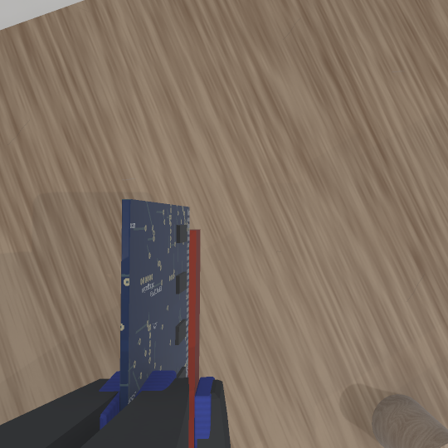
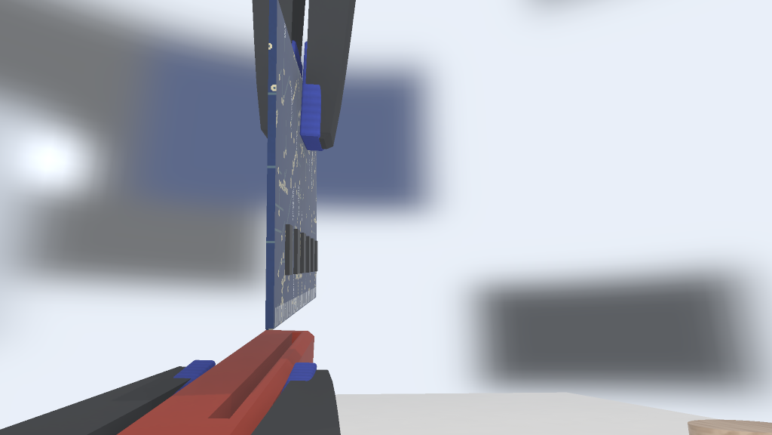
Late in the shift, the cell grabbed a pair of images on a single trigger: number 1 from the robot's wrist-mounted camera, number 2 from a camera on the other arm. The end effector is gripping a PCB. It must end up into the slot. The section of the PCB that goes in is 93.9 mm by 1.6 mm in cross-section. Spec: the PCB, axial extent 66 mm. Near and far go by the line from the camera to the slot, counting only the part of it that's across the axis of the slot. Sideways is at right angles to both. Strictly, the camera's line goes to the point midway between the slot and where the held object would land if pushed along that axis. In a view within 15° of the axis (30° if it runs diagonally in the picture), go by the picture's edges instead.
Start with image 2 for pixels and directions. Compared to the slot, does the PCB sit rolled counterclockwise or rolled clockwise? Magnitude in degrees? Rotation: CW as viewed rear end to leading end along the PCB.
0°

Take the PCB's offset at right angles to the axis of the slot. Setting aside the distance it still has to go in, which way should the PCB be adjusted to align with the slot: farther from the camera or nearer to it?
Nearer

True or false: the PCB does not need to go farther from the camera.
True

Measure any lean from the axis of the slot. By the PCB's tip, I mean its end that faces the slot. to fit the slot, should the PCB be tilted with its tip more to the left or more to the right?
left

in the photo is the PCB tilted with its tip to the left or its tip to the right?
right

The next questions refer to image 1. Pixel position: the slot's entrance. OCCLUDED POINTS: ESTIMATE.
(177, 392)

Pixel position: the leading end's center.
(185, 356)

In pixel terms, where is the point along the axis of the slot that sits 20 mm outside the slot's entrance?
(167, 414)

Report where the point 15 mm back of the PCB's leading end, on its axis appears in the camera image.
(176, 369)

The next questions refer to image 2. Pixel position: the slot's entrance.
(273, 358)

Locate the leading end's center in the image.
(299, 308)

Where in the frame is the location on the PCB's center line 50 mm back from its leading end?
(300, 136)

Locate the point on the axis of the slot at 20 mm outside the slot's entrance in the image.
(277, 278)

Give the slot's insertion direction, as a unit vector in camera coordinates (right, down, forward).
[-0.03, 0.99, -0.10]

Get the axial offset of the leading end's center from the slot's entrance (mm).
11 mm

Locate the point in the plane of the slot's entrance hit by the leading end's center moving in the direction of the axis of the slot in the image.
(297, 348)

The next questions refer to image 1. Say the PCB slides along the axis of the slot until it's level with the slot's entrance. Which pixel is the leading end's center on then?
(190, 347)
